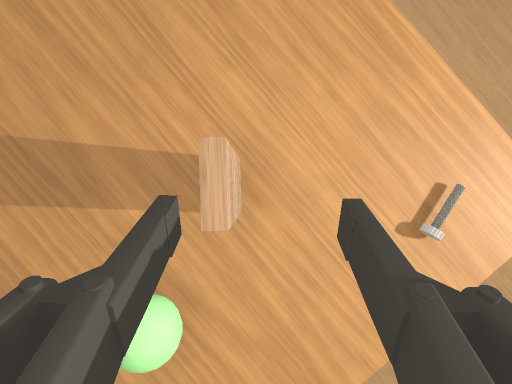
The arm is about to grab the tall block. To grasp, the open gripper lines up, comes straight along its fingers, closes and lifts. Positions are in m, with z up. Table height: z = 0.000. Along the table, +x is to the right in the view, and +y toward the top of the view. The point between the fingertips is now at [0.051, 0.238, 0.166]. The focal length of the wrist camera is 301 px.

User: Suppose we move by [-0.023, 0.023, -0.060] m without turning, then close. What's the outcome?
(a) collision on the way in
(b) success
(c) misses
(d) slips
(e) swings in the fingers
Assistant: b
